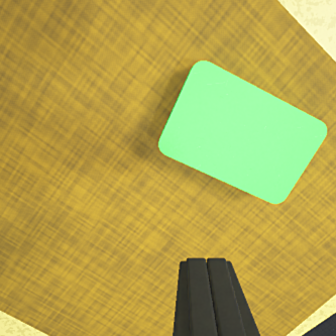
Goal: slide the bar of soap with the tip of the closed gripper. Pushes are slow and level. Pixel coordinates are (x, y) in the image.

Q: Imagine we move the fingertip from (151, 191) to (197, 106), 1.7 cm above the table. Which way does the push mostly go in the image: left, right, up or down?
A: up

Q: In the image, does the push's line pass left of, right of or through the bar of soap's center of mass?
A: Left of it

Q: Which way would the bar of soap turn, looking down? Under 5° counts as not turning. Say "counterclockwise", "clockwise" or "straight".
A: clockwise
